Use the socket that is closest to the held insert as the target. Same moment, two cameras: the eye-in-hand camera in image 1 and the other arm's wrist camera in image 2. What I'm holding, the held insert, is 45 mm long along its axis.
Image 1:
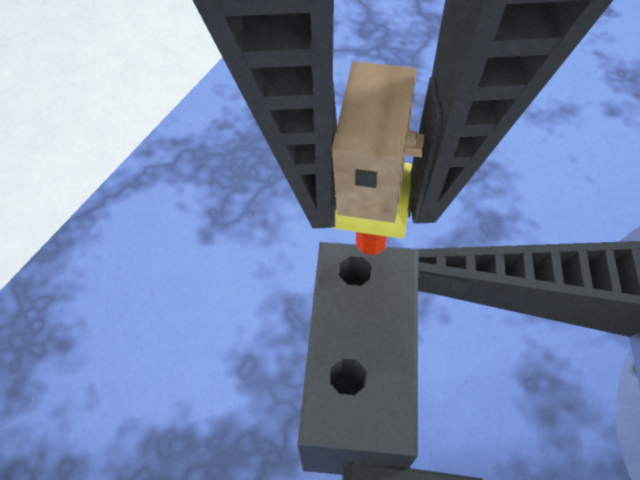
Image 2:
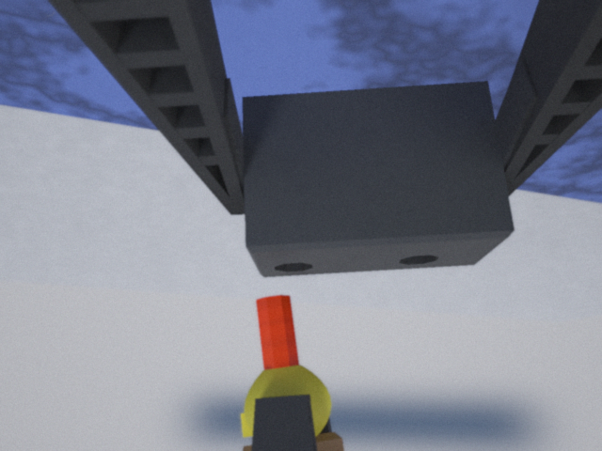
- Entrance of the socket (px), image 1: [355, 270]
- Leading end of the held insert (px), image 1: [371, 241]
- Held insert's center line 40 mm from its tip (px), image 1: [375, 129]
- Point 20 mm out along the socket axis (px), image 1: [359, 222]
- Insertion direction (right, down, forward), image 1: [0.01, 0.52, 0.85]
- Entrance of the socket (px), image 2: [293, 267]
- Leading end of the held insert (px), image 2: [272, 297]
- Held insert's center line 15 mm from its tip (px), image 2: [282, 379]
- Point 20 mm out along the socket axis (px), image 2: [298, 371]
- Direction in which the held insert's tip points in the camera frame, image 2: [-0.14, -0.96, 0.25]
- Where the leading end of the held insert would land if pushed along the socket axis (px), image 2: [271, 265]
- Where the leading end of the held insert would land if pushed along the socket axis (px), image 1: [369, 256]
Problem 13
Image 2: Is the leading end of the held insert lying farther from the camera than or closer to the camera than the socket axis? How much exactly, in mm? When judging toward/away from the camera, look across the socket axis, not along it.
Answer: Closer, 3 mm
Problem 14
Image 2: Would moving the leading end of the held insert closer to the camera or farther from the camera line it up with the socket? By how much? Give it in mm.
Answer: Farther, 3 mm
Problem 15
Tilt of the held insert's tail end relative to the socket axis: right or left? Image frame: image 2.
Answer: Right
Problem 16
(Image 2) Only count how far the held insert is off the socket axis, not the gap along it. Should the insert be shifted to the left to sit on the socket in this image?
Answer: No
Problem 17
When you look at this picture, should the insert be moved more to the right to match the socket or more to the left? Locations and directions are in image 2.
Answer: right
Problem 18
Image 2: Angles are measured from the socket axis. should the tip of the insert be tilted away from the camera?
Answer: yes
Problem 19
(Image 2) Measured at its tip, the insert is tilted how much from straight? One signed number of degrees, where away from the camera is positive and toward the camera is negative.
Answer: -2°
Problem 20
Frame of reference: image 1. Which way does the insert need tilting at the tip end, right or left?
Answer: Left
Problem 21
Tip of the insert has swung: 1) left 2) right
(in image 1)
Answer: 2
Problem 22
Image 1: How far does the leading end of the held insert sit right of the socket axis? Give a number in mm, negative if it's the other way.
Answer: 3
